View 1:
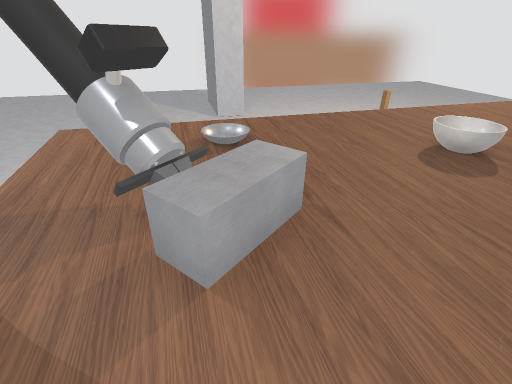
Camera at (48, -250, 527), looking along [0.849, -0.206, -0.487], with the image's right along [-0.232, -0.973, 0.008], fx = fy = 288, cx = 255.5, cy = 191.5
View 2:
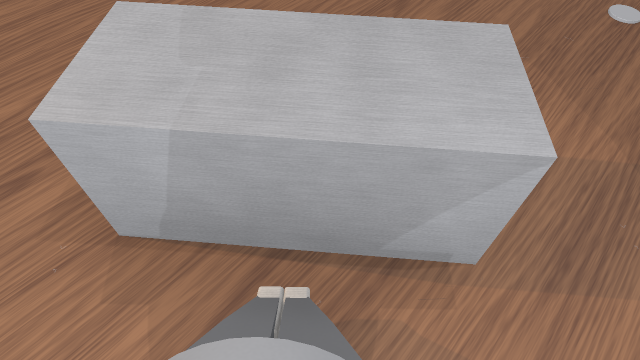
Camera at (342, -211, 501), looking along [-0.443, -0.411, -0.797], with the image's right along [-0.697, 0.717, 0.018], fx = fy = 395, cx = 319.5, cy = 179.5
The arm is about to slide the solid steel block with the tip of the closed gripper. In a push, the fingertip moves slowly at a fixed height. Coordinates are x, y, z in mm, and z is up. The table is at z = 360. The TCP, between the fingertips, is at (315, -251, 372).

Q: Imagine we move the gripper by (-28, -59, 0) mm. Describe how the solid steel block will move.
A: It slides, and turns clockwise by about 25° (seen from above).

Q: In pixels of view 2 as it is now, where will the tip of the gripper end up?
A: (237, 159)

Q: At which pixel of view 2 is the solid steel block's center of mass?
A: (301, 136)
